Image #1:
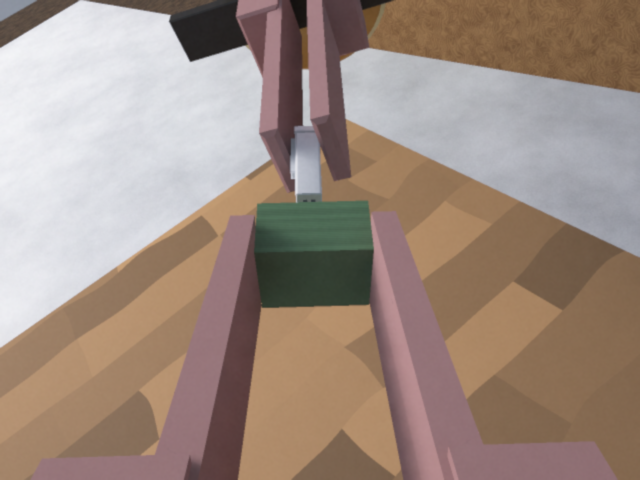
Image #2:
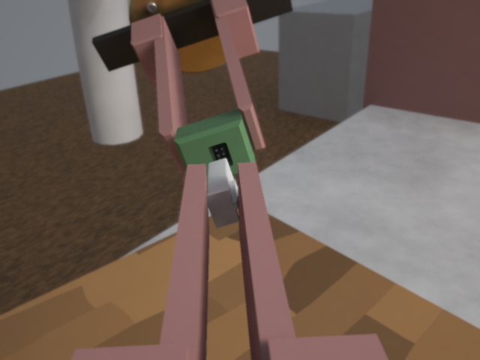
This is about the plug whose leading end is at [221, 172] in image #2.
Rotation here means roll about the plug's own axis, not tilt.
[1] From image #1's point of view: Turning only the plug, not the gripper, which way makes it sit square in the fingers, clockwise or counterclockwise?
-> counterclockwise
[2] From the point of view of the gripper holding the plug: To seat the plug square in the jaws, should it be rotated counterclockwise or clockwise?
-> clockwise
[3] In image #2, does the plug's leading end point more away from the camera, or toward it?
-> away
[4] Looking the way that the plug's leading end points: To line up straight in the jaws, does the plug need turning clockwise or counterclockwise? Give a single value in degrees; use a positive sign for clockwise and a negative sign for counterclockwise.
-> 16
